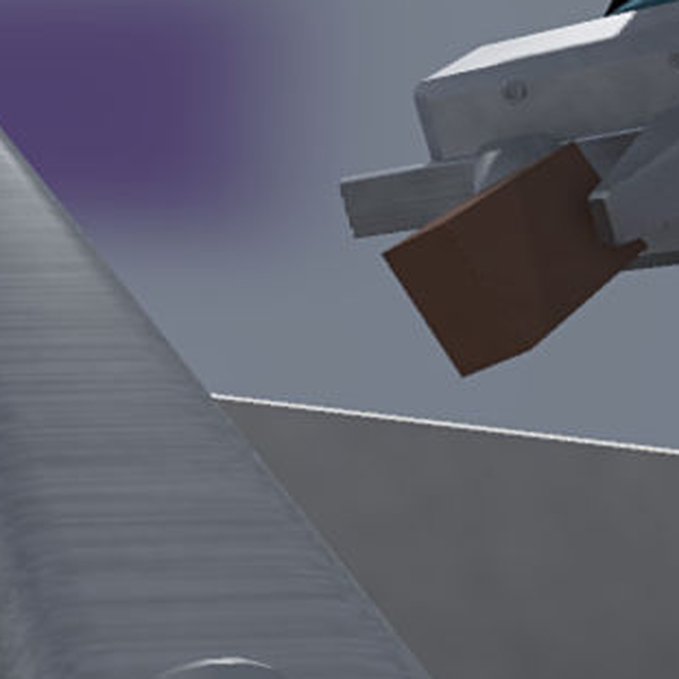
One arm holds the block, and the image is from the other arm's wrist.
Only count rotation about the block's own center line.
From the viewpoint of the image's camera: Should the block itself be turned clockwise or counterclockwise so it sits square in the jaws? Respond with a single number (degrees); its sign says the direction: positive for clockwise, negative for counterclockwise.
18
